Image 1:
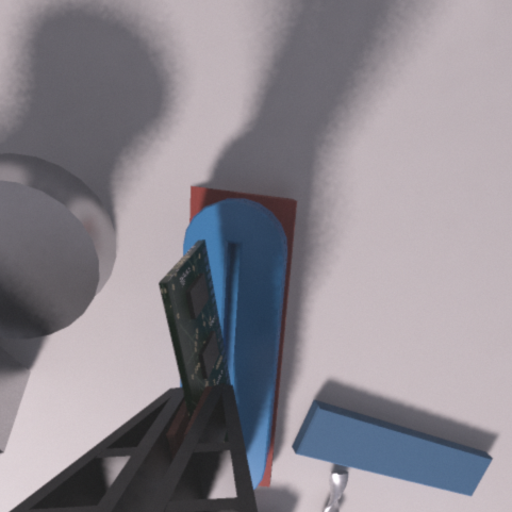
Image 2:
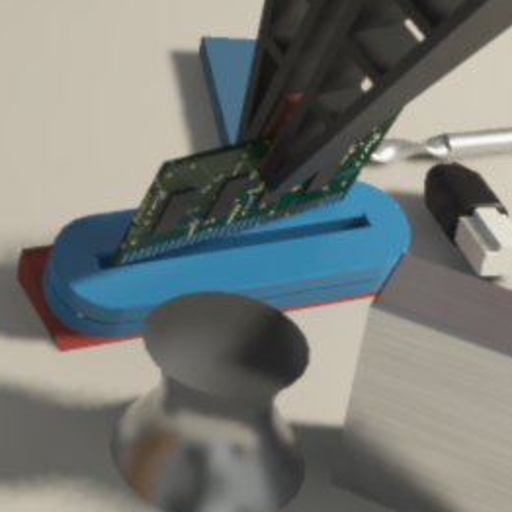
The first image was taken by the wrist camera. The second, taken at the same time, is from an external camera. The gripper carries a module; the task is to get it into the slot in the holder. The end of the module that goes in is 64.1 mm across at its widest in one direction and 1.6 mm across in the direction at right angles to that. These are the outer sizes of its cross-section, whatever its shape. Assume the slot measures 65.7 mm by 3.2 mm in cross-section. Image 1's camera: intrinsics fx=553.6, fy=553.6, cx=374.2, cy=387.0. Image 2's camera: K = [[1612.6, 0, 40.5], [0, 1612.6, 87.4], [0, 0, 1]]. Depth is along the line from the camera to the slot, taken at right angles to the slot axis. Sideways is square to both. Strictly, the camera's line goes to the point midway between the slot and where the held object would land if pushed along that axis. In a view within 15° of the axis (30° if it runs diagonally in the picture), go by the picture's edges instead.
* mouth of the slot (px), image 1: [226, 366]
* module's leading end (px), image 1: [224, 362]
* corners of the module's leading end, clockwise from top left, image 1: [199, 244], [206, 244], [244, 458], [238, 458]
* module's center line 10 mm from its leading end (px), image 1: [216, 380]
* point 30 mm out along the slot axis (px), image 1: [202, 412]
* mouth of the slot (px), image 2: [237, 240]
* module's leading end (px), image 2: [231, 229]
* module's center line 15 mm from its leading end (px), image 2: [257, 186]
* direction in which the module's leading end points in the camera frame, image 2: [-0.29, 0.67, 0.69]
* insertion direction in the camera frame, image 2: [-0.19, 0.66, 0.73]
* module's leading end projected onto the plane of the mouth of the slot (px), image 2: [226, 241]
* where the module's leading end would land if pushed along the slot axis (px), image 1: [227, 356]
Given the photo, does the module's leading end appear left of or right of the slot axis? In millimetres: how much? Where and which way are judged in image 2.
left, 2 mm
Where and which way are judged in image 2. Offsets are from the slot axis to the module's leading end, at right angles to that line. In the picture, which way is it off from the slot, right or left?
left
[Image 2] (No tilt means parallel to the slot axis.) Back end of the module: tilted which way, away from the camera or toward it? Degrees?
Away from the camera, 4°
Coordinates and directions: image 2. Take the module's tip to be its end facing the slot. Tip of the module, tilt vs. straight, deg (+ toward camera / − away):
4°
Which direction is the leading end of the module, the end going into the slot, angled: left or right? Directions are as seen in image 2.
left
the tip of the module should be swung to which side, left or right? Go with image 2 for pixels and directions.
right
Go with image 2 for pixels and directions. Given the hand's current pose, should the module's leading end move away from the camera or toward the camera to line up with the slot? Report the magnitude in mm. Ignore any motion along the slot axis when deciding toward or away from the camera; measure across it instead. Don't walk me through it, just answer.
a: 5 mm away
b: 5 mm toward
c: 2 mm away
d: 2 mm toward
c
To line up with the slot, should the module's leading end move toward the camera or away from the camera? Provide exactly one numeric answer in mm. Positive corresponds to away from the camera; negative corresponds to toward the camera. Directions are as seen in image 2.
2
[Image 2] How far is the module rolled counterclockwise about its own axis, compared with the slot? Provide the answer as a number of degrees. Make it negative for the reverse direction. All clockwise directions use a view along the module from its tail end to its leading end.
11
